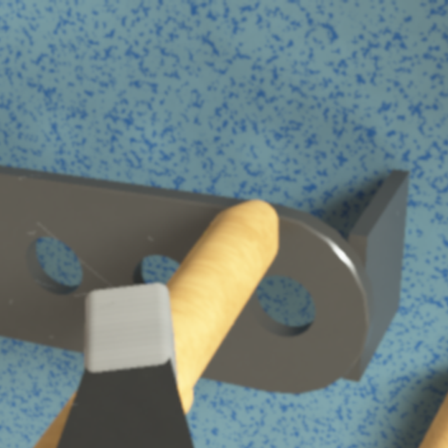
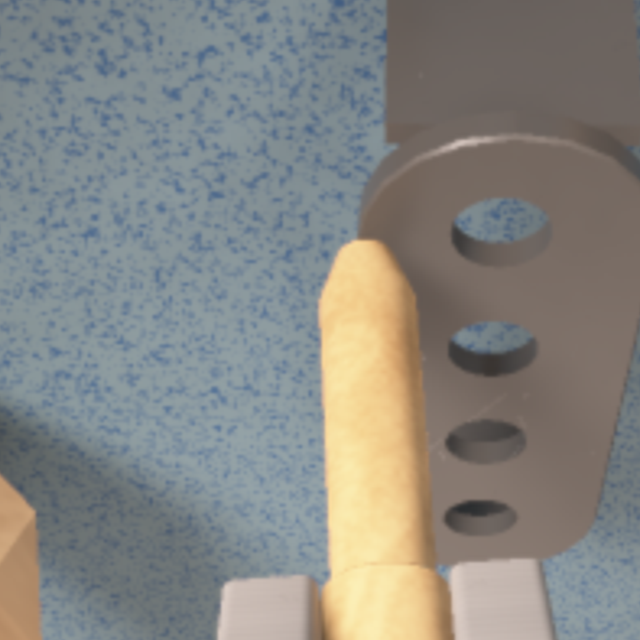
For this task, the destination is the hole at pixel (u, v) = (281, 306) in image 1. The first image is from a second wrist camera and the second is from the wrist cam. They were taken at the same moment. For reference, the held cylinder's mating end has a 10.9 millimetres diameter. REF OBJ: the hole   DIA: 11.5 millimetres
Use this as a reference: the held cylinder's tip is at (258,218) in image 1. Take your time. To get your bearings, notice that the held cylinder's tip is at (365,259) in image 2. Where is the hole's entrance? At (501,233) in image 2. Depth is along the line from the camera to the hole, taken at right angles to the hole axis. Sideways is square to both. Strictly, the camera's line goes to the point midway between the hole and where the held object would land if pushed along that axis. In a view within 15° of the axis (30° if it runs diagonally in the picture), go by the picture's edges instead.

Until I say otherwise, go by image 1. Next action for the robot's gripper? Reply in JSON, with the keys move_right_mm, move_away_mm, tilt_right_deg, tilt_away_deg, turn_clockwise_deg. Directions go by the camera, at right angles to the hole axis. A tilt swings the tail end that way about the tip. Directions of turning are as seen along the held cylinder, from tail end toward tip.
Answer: {"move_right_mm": 11.7, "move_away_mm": 11.0, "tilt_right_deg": -3, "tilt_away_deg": -3, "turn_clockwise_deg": 0}
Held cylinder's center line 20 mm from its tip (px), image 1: (212,285)
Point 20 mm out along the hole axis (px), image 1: (237,369)
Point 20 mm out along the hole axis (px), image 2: (505,380)
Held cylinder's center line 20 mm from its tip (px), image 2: (373,401)
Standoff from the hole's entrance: 0 mm
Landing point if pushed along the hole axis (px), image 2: (365,256)
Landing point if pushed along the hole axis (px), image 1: (258,217)
